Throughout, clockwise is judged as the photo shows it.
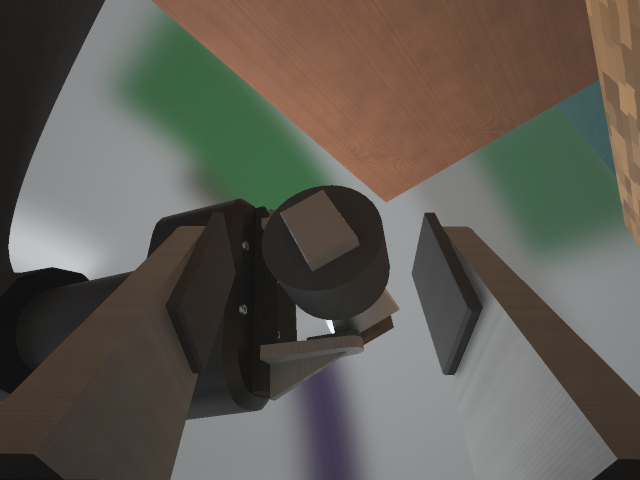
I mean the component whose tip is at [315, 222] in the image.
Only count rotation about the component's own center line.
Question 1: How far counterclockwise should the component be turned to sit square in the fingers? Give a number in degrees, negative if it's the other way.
-22
